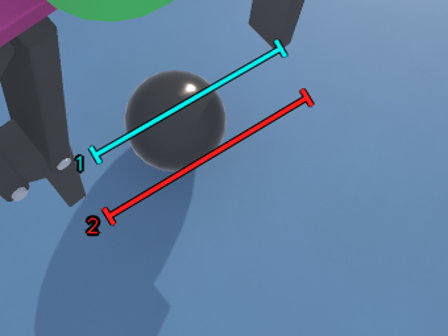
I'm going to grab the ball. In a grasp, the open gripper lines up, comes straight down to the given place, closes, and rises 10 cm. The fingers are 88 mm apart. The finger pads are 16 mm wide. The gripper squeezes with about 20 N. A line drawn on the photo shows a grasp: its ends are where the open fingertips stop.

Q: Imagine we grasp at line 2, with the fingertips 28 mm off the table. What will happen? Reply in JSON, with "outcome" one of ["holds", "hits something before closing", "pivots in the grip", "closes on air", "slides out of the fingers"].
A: {"outcome": "slides out of the fingers"}
